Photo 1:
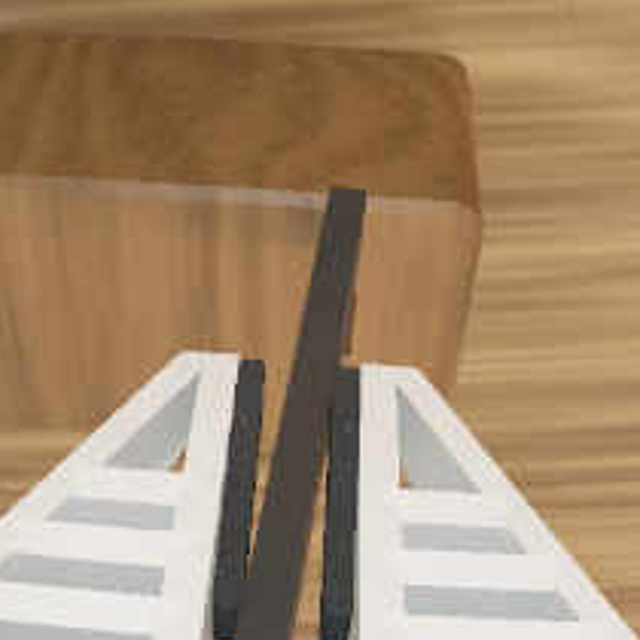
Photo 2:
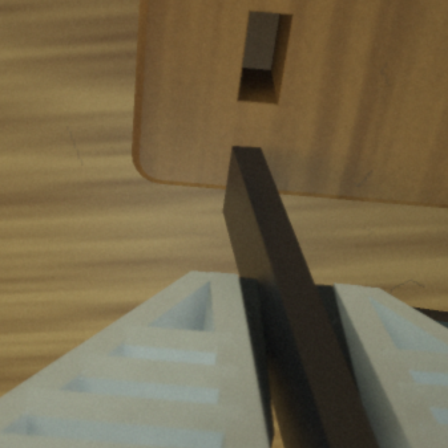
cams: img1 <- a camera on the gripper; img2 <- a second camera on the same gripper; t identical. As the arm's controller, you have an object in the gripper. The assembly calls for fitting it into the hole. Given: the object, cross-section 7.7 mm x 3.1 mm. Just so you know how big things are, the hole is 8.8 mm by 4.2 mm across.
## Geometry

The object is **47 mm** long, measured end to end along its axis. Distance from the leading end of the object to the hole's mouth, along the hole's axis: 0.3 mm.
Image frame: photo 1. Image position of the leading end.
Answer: [345, 221]
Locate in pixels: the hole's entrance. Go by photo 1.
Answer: [329, 324]
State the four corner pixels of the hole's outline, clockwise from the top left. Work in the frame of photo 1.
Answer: [309, 288], [355, 291], [349, 358], [305, 355]
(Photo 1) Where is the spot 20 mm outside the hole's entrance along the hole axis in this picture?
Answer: [321, 497]
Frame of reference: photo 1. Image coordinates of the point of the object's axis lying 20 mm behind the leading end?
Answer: [312, 394]
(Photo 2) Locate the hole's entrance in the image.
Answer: [264, 59]
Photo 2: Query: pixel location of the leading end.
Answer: [240, 179]
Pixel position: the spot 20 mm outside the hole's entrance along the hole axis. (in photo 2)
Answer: [280, 136]
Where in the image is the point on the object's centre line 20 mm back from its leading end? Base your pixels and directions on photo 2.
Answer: [271, 275]
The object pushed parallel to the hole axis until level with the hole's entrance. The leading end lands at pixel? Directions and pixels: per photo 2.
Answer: [240, 178]
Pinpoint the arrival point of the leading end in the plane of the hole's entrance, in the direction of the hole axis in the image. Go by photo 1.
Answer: [345, 219]
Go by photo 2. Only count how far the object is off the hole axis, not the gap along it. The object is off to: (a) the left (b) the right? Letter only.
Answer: a
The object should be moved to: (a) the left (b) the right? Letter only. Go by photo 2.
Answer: b
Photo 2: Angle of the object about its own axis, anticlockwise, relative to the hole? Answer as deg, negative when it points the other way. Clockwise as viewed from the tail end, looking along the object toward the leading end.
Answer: -0.6
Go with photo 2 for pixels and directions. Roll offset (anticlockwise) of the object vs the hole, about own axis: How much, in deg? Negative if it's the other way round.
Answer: -0.6
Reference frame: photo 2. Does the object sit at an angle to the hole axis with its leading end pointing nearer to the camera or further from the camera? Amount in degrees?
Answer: Nearer, 1.2°
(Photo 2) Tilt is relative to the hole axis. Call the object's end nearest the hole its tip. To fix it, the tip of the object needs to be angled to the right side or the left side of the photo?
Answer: It needs to be angled to the right side.
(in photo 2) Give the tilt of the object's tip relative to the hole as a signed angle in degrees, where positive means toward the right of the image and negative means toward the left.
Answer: -5.5°
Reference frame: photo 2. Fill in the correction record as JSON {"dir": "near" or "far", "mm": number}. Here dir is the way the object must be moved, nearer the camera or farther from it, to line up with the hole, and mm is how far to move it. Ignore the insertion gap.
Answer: {"dir": "near", "mm": 12.2}
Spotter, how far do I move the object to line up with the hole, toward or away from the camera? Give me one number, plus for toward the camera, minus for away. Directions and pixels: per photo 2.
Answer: +12.2 mm
